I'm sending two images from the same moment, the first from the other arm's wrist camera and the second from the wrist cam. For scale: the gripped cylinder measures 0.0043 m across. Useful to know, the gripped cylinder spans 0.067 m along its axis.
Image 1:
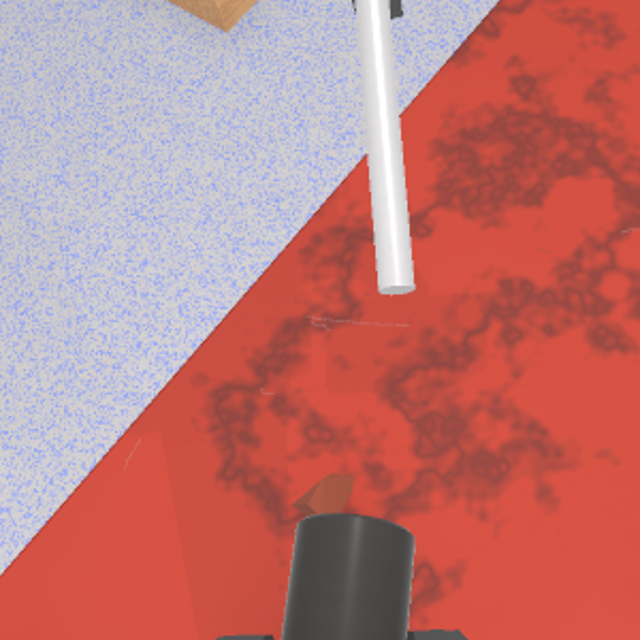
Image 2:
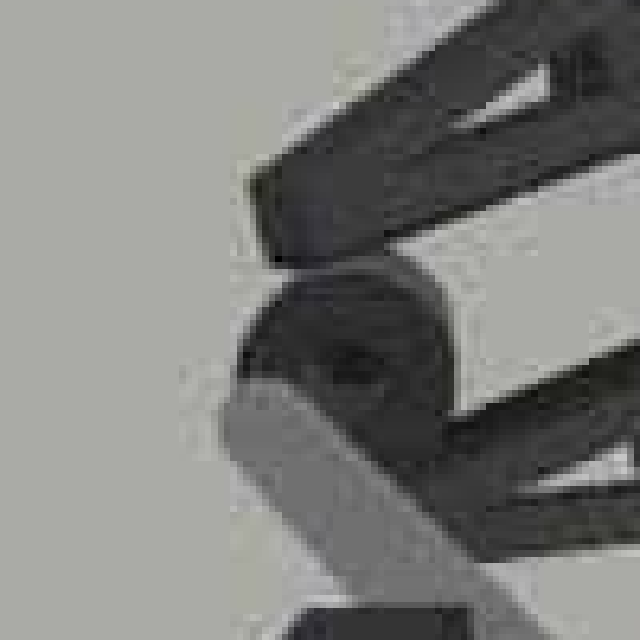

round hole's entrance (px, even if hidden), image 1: [355, 530]
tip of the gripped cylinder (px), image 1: [396, 290]
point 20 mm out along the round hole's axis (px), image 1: [375, 355]
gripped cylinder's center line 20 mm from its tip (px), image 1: [383, 132]
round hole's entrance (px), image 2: [345, 384]
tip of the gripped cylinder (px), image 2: [263, 422]
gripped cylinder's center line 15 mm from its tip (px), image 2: [340, 504]
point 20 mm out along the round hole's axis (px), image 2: [332, 422]
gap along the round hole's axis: 29.8 mm
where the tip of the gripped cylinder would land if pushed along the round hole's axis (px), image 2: [293, 365]
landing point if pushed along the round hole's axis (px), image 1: [371, 538]

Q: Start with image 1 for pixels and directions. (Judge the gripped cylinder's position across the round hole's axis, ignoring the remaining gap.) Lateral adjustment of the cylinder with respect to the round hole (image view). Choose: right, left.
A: Left

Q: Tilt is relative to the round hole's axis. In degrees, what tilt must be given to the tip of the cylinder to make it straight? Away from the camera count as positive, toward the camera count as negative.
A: -13°

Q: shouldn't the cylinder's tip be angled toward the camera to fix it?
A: yes

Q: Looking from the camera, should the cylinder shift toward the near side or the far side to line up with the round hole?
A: Near side

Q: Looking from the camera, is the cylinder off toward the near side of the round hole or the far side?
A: Far side

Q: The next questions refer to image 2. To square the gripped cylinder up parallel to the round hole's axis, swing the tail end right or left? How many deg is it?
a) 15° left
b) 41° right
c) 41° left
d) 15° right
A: a

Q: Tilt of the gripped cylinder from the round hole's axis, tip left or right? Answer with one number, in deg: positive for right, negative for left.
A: -15
